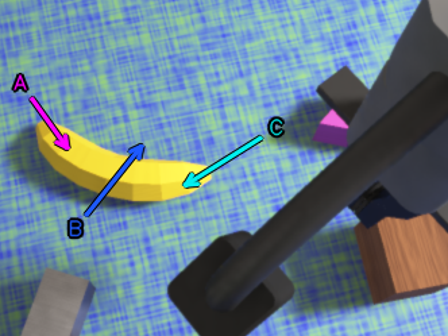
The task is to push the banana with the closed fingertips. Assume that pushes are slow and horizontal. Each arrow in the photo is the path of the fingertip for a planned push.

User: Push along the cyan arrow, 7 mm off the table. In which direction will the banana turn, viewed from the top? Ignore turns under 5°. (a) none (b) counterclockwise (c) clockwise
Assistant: c
